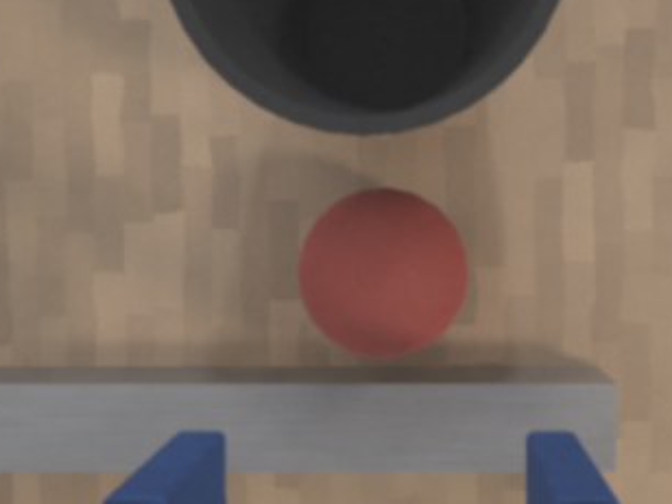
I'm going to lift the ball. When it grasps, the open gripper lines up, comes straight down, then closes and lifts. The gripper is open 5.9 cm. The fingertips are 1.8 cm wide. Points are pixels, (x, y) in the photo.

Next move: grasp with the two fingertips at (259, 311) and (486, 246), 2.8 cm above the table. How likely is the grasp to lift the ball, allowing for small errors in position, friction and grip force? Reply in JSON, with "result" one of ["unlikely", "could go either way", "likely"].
{"result": "could go either way"}
